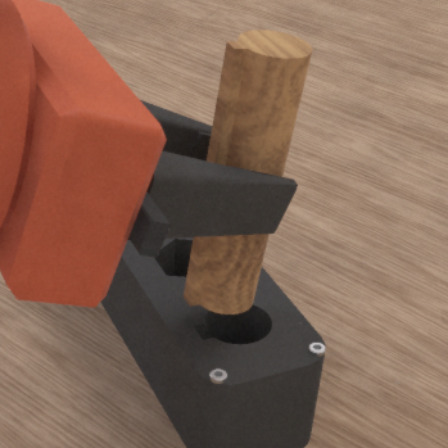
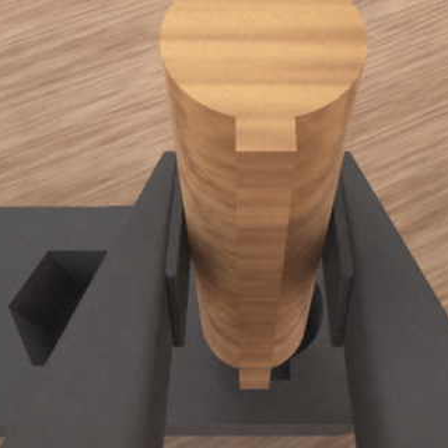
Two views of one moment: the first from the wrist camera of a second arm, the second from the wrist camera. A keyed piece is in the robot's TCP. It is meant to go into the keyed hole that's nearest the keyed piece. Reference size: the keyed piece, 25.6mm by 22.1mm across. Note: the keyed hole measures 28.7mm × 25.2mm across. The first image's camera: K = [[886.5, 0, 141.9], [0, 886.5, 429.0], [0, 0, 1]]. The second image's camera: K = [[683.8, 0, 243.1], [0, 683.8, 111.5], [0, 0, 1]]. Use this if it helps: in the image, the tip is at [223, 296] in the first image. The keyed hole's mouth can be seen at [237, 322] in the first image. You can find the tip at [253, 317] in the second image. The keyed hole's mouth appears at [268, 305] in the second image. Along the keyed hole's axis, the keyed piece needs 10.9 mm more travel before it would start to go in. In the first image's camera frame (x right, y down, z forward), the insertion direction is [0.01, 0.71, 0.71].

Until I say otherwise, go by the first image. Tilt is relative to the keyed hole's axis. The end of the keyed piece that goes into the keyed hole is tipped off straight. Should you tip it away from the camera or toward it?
away
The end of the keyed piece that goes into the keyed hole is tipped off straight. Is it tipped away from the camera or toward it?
toward
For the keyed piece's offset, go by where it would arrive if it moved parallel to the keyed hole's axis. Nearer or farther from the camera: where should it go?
nearer
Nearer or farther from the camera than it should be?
farther
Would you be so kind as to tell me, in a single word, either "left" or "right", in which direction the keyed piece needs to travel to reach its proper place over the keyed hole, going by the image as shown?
right
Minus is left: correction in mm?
6.1 mm
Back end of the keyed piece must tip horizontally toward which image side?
Left
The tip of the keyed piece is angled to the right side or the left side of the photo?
It is angled to the left side.
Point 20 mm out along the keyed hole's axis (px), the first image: [241, 277]
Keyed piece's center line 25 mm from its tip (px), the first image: [235, 235]
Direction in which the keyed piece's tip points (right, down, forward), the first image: [-0.11, 0.73, 0.68]
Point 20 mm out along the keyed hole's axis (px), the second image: [270, 283]
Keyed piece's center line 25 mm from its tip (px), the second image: [255, 271]
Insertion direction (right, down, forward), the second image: [0.01, 0.47, 0.88]
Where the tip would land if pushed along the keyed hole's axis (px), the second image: [253, 327]
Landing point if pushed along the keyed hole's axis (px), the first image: [221, 320]
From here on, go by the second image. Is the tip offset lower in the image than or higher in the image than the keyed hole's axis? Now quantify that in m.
0.0050 m lower
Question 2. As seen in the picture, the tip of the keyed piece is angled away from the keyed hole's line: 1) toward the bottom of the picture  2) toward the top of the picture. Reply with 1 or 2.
1
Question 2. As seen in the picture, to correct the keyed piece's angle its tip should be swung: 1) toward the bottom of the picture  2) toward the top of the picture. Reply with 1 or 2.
2
